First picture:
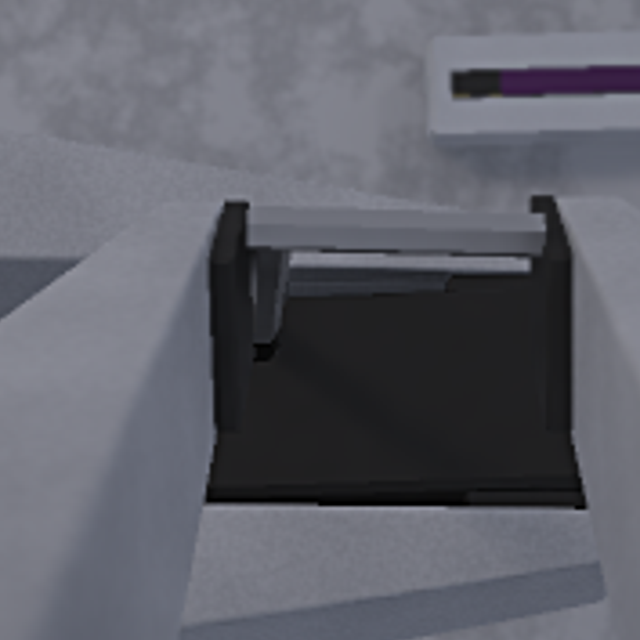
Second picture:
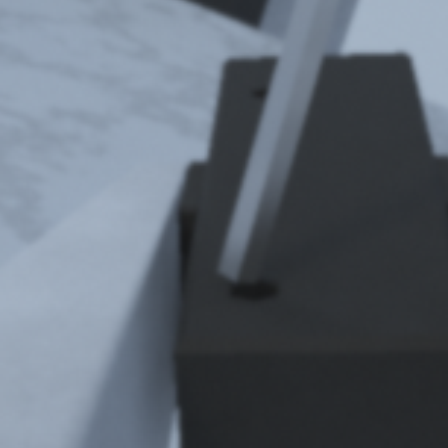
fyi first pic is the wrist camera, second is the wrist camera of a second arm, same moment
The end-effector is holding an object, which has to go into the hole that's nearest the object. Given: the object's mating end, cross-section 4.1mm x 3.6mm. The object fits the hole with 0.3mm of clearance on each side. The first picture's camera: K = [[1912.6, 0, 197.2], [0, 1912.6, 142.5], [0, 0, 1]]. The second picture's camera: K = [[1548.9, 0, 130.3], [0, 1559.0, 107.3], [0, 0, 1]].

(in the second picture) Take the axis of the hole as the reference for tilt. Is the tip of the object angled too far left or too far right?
Too far left
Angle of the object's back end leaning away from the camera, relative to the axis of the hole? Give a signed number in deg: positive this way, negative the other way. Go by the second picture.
+3
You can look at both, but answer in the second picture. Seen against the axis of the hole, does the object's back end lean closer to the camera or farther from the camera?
farther
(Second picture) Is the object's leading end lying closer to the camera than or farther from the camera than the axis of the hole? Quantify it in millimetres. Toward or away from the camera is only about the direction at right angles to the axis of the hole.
0.5 mm farther
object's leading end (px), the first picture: [262, 328]
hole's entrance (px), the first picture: [259, 344]
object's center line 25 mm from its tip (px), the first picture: [264, 298]
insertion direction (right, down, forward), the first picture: [0.10, 0.51, 0.86]
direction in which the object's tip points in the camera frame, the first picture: [0.02, 0.22, 0.97]
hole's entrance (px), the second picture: [255, 289]
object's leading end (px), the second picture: [237, 276]
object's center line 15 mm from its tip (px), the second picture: [282, 121]
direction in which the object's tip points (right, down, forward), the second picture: [-0.25, 0.93, 0.26]
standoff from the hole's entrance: 1.1 mm
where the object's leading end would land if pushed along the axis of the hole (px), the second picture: [237, 287]
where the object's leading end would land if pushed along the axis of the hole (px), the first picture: [262, 332]
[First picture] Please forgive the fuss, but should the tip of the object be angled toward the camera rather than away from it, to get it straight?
Yes
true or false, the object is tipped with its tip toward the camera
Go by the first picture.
false
